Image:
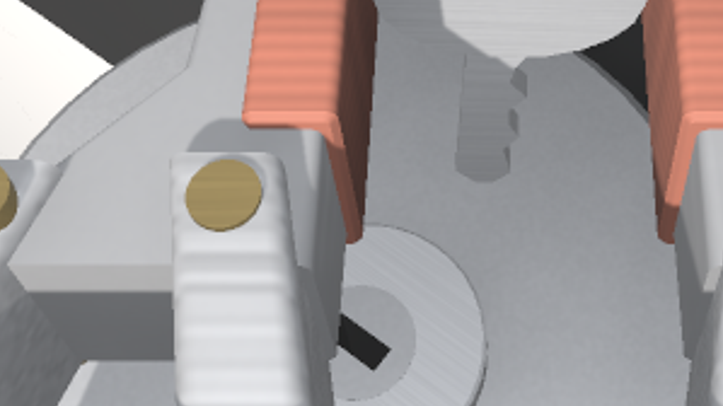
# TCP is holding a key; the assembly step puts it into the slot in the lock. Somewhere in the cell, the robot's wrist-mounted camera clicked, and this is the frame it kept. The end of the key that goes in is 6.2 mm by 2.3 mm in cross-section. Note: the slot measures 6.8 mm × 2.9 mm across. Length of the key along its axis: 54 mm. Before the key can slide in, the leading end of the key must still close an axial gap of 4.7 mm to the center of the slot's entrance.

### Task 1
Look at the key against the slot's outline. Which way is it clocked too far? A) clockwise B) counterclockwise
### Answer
B

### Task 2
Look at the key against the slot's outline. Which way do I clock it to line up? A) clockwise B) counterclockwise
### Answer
A

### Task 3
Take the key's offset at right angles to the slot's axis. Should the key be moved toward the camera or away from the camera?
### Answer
toward the camera

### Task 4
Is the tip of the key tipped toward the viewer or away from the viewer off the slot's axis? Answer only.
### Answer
Away

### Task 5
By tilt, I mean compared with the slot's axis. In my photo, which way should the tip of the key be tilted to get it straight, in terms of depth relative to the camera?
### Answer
Toward the camera

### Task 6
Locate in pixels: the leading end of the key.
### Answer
(484, 172)

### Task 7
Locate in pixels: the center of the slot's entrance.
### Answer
(357, 341)

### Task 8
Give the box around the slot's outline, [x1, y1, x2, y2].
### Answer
[323, 312, 391, 371]

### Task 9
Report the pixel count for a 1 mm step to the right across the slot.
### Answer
9.8

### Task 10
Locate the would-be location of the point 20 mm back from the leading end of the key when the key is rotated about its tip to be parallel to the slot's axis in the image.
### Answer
(480, 76)

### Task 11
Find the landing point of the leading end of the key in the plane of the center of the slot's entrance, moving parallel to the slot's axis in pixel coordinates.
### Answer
(484, 191)
